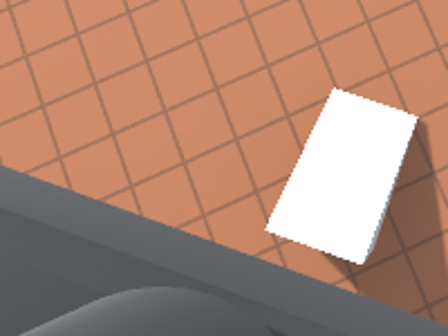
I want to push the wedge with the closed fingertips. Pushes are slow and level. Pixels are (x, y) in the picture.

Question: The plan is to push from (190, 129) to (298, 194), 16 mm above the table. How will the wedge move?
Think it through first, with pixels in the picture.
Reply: In the picture, it goes mostly right.
The center of mass is at (343, 186). Projected to the push's height, it's at (338, 188).
The push's line passes below the center of mass.
Pushing right, below the center of mass, turns it counterclockwise.
Answer: It slides, and turns counterclockwise by about 15° (seen from above).
